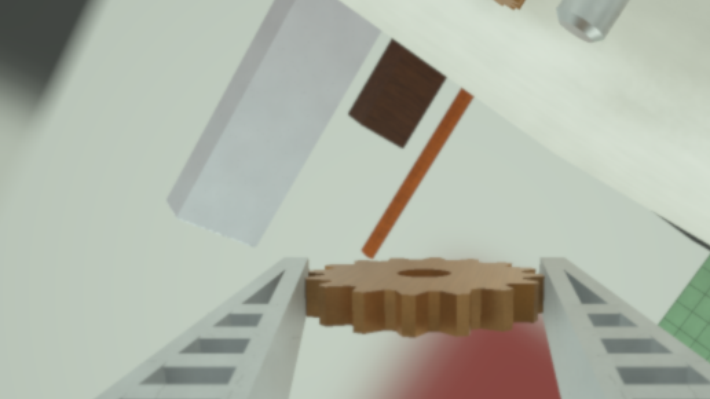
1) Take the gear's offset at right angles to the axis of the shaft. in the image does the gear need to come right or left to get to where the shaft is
left
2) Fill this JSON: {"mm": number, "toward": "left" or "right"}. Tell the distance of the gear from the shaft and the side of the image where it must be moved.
{"mm": 0.7, "toward": "left"}
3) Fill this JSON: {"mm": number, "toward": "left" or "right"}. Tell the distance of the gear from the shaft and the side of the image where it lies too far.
{"mm": 0.7, "toward": "right"}
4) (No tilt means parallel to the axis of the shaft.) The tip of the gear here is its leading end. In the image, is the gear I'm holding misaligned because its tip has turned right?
No
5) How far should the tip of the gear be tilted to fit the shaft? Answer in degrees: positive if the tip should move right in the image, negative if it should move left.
+32°
